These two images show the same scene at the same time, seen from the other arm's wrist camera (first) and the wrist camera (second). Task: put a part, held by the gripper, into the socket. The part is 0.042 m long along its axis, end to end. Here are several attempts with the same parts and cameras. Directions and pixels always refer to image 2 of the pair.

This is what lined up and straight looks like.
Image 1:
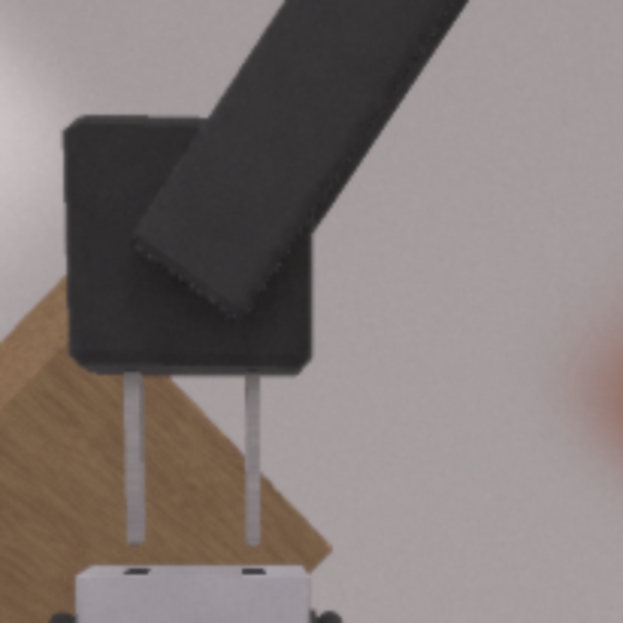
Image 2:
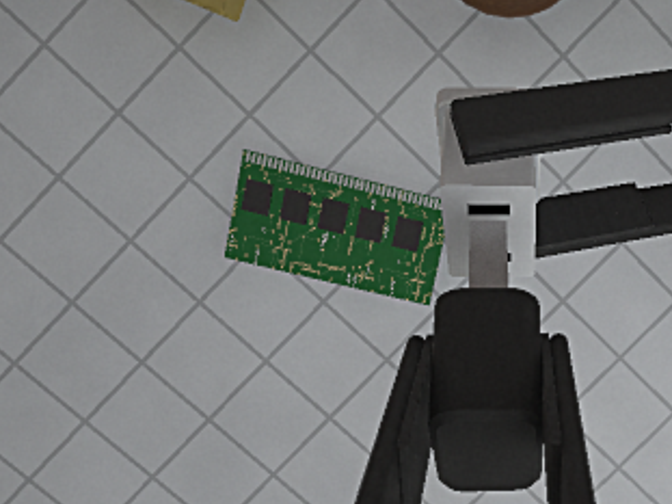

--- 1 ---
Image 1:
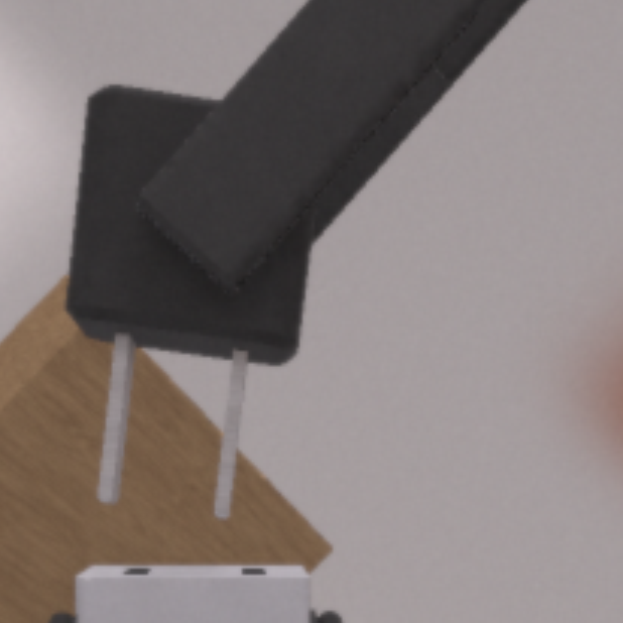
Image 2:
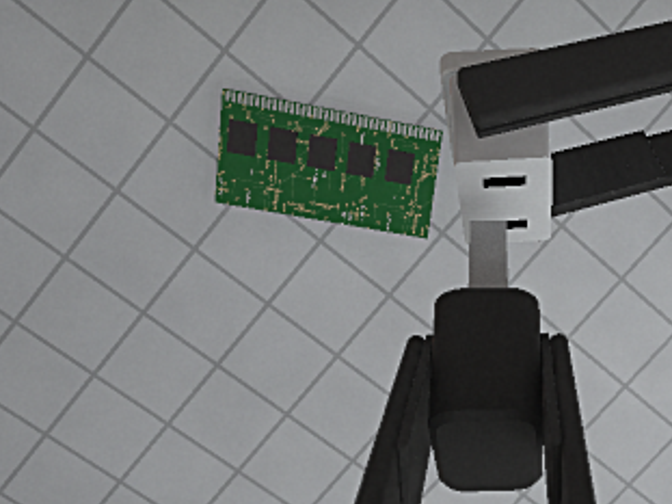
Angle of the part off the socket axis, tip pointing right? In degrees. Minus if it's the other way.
4
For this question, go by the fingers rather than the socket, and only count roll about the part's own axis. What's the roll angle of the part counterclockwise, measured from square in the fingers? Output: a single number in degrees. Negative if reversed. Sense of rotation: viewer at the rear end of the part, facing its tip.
0
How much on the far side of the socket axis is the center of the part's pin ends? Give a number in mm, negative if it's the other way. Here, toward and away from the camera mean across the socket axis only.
3
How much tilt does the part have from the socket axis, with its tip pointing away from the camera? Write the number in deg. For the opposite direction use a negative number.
7
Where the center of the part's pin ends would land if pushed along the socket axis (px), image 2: (487, 217)

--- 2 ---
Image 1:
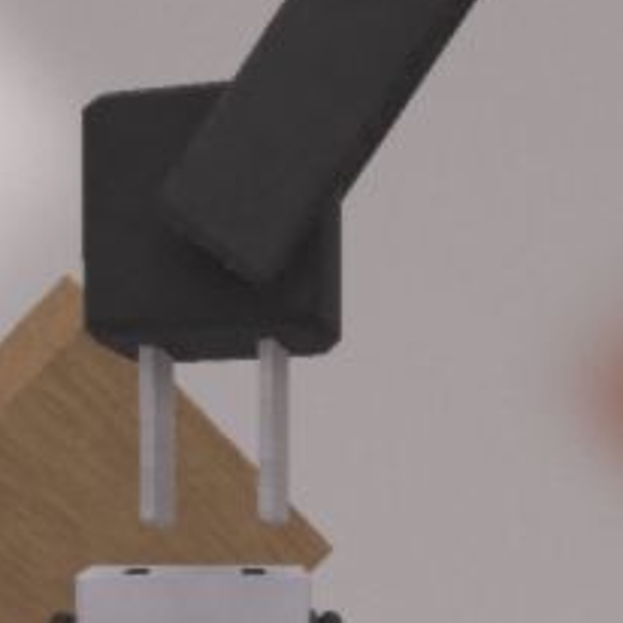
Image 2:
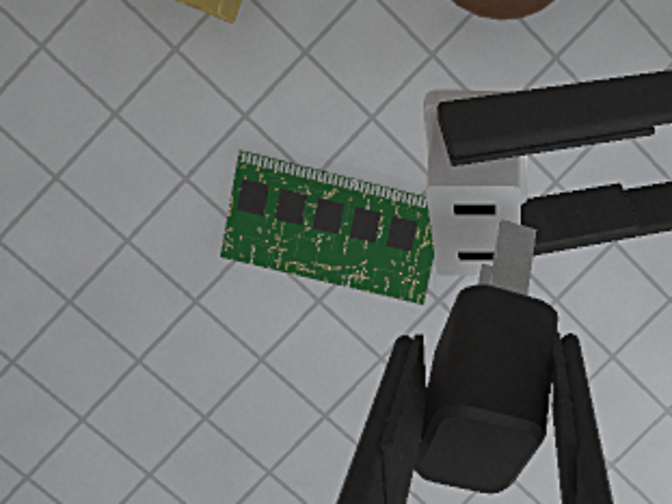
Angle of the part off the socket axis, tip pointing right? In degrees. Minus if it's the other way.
7
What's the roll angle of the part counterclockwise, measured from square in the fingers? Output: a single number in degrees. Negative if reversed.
-17
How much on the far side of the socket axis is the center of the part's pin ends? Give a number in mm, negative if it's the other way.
-3
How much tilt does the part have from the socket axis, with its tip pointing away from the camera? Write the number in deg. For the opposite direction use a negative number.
0
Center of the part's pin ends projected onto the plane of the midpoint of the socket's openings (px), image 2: (507, 225)

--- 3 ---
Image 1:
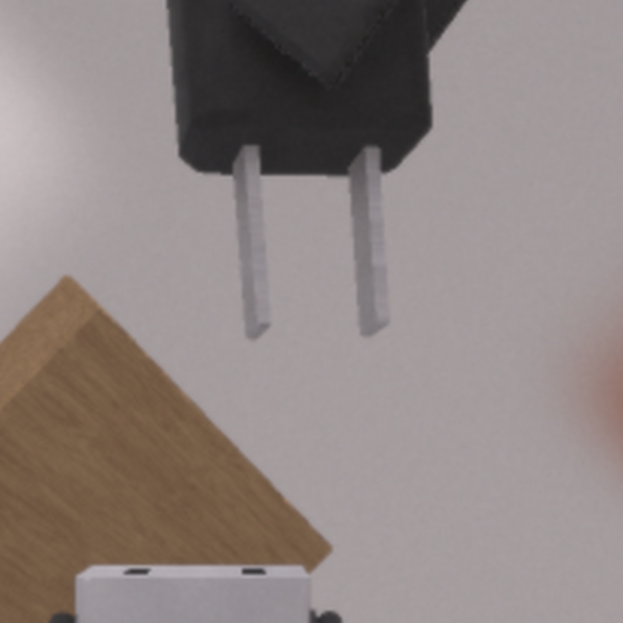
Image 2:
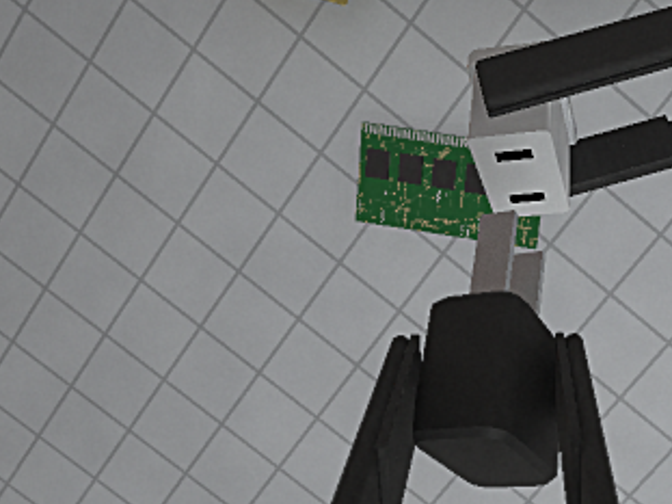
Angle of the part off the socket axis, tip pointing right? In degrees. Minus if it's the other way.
4
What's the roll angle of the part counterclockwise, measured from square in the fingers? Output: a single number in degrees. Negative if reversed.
23
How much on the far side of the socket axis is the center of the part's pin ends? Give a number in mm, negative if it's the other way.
-13
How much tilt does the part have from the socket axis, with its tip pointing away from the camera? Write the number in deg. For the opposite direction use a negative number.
-5
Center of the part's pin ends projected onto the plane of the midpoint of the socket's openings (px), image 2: (519, 129)

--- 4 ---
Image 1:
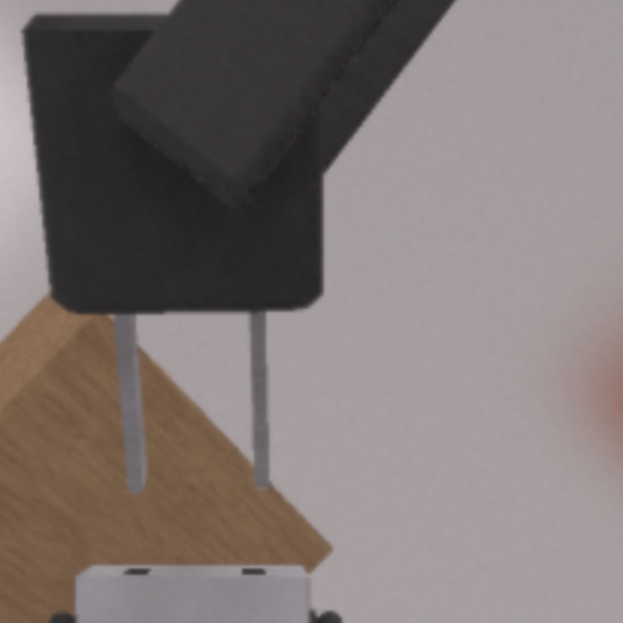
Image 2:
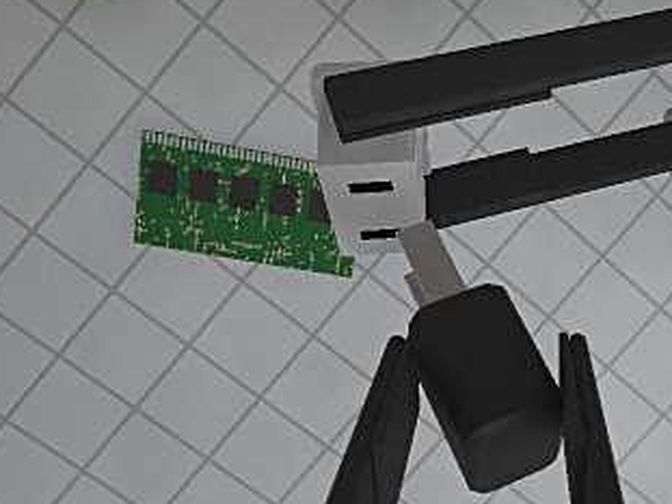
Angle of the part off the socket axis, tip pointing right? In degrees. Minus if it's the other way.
-19
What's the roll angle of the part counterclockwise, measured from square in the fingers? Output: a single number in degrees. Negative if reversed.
-1
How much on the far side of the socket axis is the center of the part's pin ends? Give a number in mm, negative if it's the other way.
-2
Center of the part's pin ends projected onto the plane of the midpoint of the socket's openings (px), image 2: (414, 206)

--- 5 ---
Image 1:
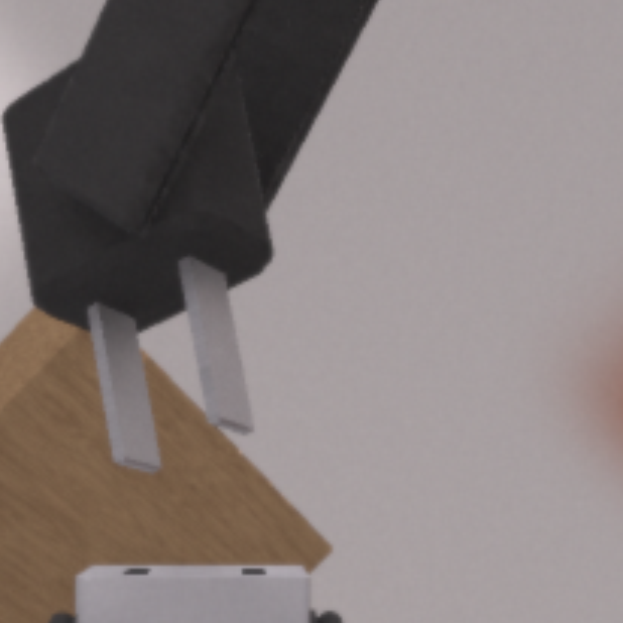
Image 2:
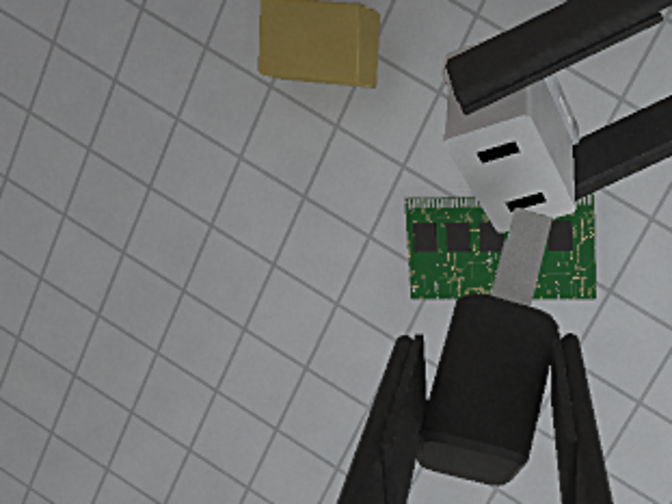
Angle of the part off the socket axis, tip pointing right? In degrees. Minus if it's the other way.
13
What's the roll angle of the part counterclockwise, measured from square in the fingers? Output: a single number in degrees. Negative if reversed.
-9
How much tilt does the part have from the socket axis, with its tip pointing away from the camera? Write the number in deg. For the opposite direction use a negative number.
-17
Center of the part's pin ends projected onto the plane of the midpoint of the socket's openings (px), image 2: (527, 177)
